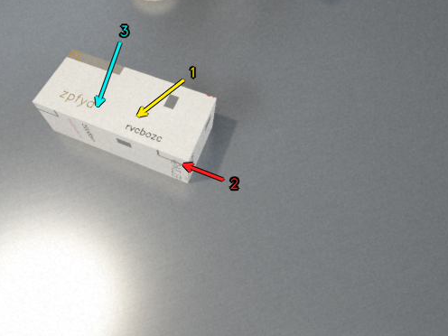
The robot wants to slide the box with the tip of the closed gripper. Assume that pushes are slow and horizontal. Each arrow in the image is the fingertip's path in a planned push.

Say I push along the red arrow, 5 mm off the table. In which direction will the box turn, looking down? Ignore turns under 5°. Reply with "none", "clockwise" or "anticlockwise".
none
